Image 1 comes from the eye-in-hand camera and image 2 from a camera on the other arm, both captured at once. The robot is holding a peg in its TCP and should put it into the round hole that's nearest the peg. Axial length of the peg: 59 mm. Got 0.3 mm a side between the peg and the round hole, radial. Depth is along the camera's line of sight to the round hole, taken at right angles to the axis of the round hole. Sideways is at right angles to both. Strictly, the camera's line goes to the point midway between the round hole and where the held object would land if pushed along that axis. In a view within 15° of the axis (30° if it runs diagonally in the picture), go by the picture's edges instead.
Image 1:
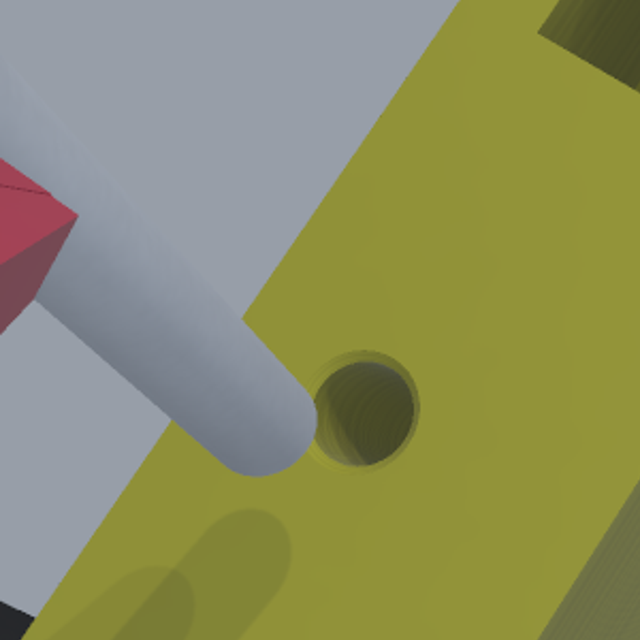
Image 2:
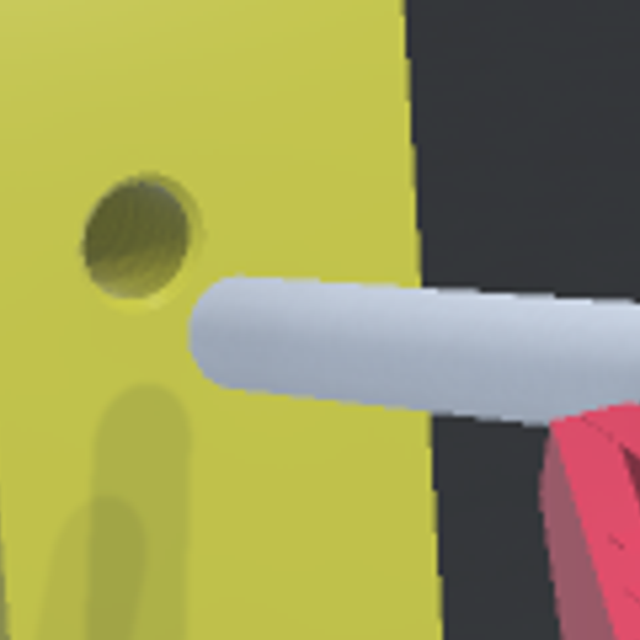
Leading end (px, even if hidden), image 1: (266, 428)
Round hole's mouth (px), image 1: (358, 412)
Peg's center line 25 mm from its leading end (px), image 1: (117, 281)
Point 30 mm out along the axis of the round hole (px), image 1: (139, 328)
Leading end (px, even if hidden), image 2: (233, 332)
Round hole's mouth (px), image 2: (141, 243)
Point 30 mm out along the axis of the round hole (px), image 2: (415, 365)
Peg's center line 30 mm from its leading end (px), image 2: (519, 358)
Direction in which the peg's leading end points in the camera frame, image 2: [-0.50, 0.00, 0.87]
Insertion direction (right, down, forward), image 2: [-0.51, -0.18, 0.84]
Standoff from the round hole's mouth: 10 mm
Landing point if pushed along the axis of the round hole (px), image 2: (145, 291)
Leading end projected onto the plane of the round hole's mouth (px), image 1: (332, 450)

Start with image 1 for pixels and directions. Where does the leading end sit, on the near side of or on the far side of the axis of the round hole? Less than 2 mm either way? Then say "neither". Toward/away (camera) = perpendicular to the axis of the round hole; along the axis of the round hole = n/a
neither

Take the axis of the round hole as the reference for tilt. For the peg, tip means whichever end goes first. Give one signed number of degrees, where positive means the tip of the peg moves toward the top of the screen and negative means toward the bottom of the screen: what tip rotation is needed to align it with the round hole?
10

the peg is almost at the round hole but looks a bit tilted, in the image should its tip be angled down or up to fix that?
its tip should be angled up.

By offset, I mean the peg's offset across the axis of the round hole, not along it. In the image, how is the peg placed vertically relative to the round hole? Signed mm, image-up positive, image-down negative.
-3 mm

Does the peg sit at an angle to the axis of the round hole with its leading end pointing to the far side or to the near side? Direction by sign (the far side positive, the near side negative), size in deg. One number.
+3

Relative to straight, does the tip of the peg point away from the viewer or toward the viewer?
away
